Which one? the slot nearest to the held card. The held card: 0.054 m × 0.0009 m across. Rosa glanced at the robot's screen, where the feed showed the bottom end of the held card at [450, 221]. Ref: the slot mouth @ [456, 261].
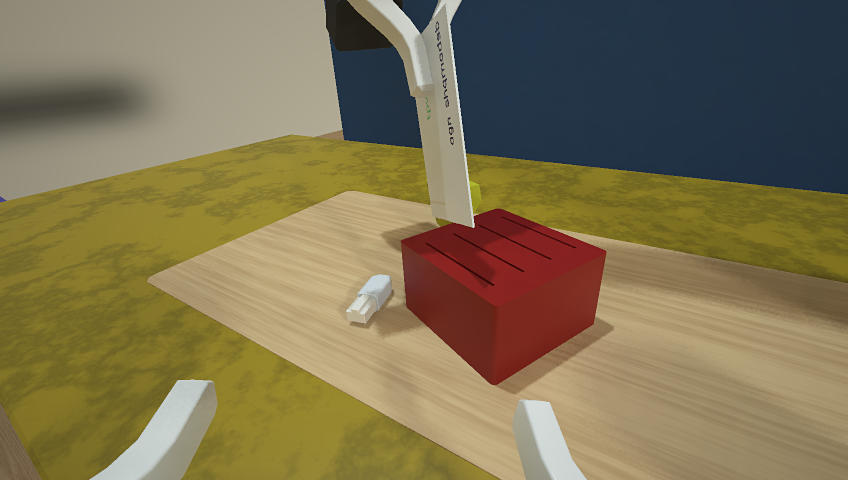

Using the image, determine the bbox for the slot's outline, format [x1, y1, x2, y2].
[425, 242, 493, 285]

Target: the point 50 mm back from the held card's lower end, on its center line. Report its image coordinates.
[436, 114]

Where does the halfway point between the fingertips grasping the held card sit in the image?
[432, 93]

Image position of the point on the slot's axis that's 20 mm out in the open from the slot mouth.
[455, 225]

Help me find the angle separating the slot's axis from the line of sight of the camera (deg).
60°

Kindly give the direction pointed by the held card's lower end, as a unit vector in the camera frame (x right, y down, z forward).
[0.14, 0.97, 0.19]

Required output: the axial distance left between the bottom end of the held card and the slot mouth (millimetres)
20.7 mm

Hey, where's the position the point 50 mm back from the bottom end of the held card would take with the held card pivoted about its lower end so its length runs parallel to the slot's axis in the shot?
[448, 113]

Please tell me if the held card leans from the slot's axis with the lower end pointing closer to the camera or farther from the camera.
closer

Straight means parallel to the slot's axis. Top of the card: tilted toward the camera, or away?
Away

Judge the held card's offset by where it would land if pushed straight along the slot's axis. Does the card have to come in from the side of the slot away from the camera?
Yes

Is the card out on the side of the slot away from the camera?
Yes

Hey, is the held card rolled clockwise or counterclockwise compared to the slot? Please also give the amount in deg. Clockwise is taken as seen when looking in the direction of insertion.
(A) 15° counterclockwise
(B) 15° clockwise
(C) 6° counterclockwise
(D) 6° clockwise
B

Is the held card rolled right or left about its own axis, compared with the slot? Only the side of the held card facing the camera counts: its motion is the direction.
left

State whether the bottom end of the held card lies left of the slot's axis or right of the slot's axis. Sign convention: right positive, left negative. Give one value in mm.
-2.2

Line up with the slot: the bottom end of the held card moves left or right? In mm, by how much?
right, 2.2 mm

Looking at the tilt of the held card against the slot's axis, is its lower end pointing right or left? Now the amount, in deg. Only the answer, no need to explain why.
right, 6°

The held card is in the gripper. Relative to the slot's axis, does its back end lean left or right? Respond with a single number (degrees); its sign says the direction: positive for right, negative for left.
-6
